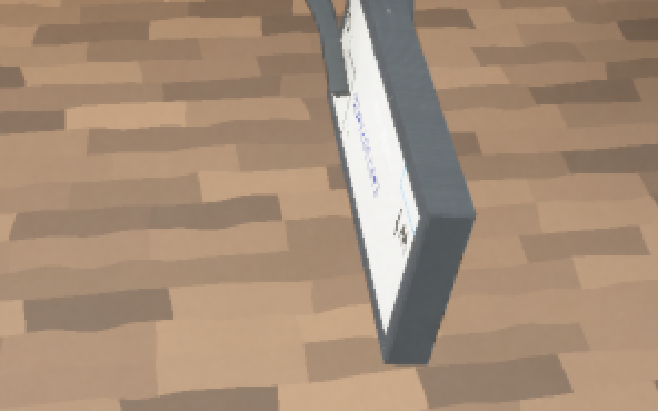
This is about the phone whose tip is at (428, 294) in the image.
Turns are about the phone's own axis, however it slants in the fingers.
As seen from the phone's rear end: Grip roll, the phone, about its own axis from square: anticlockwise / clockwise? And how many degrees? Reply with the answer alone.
16.5° anticlockwise
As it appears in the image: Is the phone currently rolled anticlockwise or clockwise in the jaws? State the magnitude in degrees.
16.5° clockwise
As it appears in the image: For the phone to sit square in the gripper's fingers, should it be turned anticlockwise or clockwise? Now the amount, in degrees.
16.5° anticlockwise
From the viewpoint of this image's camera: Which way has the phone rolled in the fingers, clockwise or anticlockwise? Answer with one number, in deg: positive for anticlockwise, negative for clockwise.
-16.5
